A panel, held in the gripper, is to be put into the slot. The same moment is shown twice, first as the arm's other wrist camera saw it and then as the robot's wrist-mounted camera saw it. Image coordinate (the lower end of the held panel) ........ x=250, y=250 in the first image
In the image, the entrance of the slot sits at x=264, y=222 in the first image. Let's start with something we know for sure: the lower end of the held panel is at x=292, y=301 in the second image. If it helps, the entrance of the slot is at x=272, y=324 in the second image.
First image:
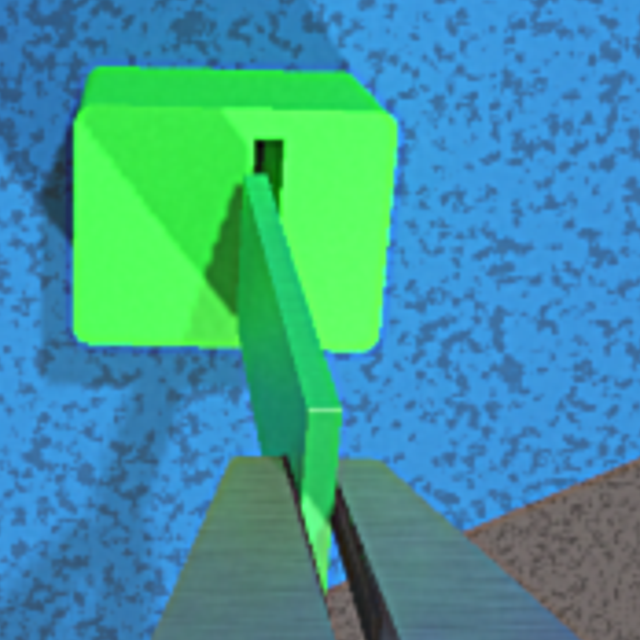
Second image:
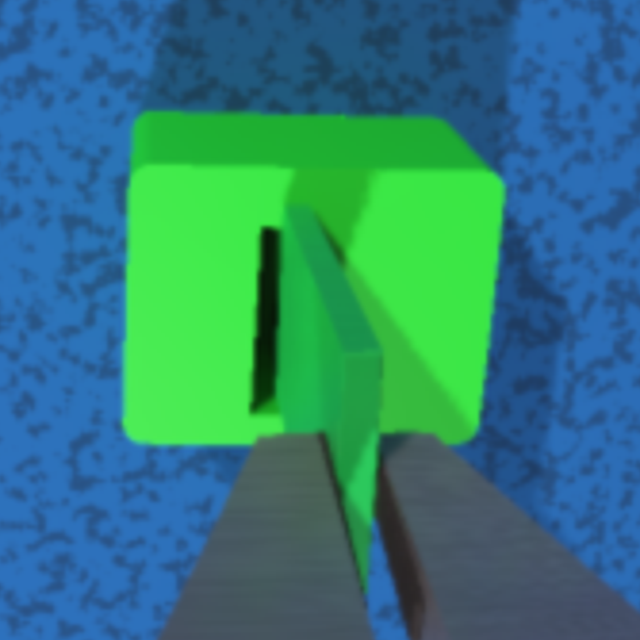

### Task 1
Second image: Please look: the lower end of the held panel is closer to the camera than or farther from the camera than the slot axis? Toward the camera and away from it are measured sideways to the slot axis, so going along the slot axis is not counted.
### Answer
closer
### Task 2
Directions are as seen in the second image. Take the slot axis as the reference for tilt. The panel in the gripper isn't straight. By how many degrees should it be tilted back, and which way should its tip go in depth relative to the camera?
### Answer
5°, tip toward the camera
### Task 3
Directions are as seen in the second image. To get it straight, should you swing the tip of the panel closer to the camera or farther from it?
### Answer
closer
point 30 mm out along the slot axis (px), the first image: x=285, y=283
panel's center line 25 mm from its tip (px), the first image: x=267, y=317
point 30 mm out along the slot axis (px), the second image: x=291, y=404
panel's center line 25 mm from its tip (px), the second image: x=308, y=350
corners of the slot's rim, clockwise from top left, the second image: x=260, y=226, x=296, y=227, x=283, y=416, x=249, y=415
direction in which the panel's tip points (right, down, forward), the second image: [0.03, -0.09, 1.00]
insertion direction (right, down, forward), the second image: [0.01, -0.18, 0.98]
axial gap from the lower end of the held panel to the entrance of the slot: 2.5 mm
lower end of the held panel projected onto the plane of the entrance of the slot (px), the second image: x=291, y=296
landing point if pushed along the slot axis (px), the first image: x=249, y=246
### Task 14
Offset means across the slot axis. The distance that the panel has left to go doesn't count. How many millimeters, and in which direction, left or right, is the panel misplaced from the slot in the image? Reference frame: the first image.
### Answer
4.1 mm, left
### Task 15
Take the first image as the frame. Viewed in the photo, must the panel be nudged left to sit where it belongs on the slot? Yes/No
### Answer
No
